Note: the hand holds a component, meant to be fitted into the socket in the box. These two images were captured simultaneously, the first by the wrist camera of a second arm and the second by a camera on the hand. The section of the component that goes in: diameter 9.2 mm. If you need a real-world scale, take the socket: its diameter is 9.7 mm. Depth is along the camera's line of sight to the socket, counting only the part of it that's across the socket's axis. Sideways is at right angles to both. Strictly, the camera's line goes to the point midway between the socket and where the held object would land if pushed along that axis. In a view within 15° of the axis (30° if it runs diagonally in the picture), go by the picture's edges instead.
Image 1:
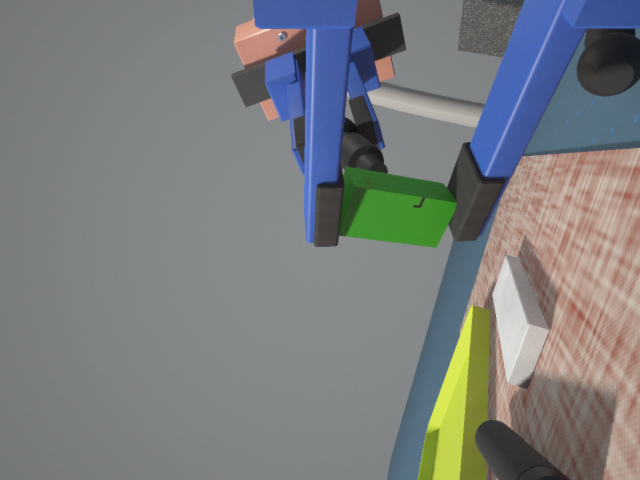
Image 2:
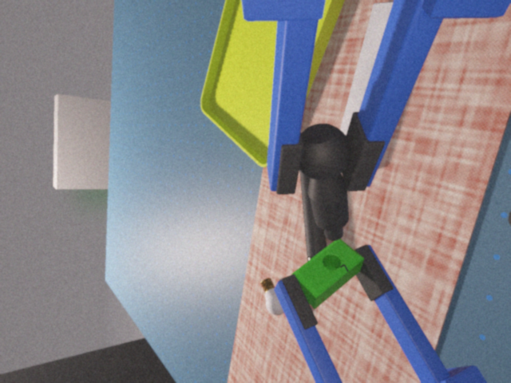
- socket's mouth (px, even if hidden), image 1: (390, 194)
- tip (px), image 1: (377, 173)
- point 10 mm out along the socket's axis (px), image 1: (383, 181)
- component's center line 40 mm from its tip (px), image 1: (344, 145)
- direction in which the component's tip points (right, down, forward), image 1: [0.28, 0.46, -0.84]
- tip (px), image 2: (334, 233)
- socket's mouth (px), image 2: (331, 261)
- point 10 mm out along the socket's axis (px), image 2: (333, 251)
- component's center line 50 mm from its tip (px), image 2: (322, 156)
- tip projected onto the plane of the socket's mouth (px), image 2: (330, 256)
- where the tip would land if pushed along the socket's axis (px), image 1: (392, 201)

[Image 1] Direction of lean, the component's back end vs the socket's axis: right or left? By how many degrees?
left, 10°

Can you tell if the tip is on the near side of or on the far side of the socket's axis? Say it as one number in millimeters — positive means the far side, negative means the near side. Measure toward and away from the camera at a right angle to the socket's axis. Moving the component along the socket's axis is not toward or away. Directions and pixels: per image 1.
2.9

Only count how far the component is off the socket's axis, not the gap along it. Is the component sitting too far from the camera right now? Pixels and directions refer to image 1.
Yes

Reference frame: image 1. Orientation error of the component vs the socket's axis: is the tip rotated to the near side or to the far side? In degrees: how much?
near side, 3°

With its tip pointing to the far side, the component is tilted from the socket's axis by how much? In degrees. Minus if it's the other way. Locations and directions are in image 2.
-1

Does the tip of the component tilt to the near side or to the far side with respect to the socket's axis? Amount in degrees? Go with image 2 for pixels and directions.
near side, 1°
